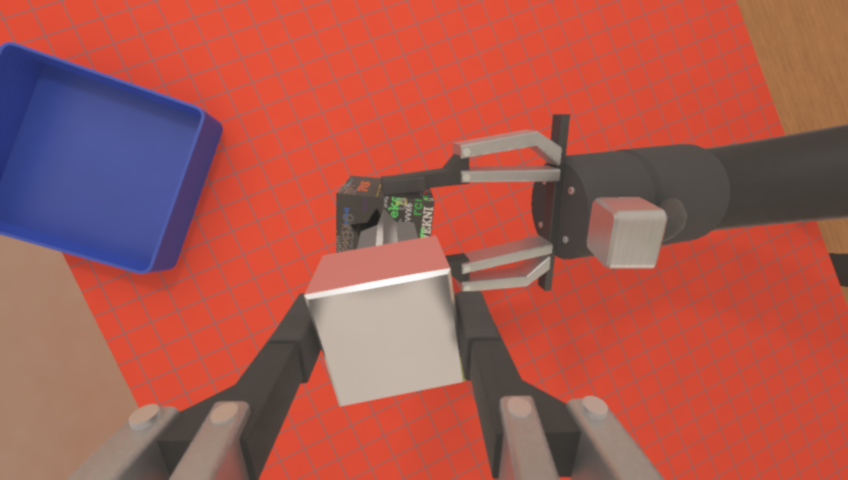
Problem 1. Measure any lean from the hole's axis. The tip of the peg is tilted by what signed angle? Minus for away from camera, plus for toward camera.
-2°
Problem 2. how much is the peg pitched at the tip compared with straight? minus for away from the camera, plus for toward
-2°
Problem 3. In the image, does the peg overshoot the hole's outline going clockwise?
No.
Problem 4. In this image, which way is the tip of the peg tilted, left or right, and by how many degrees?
Left, 2 degrees
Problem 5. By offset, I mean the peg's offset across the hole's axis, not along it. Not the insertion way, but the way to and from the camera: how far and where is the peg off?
4 mm too close to the camera
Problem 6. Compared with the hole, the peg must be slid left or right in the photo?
Left
